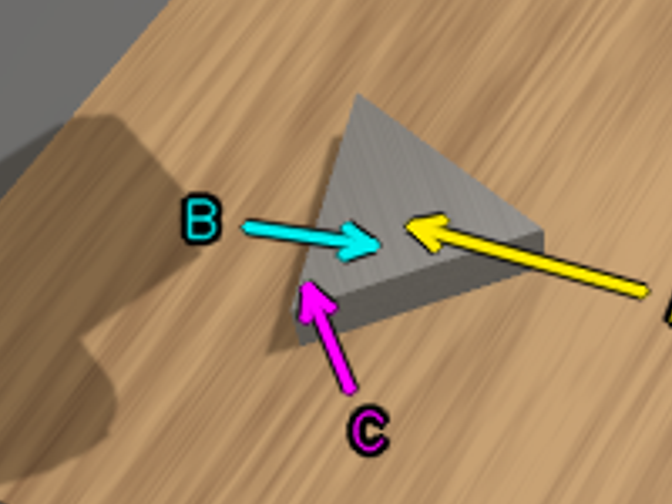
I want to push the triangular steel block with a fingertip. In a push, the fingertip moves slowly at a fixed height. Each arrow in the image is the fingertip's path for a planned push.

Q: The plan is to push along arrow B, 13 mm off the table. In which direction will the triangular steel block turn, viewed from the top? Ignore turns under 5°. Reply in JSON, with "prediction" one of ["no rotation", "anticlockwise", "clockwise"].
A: {"prediction": "anticlockwise"}
